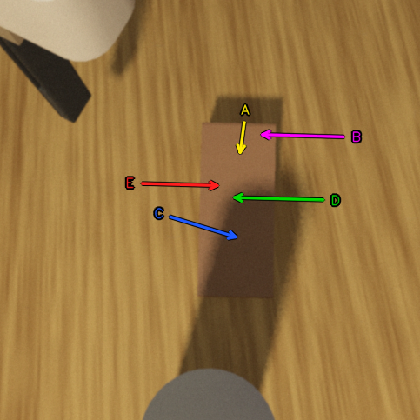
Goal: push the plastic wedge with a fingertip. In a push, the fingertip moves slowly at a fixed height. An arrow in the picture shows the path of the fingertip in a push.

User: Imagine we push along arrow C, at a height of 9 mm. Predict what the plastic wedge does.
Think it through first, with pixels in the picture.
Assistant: The push goes from (170, 216) to (235, 236).
In the picture, it goes mostly right.
The center of mass is at (236, 192).
The push's line passes below the center of mass.
Pushing right, below the center of mass, turns it counterclockwise.
Answer: It slides, and turns counterclockwise by about 35° (seen from above).
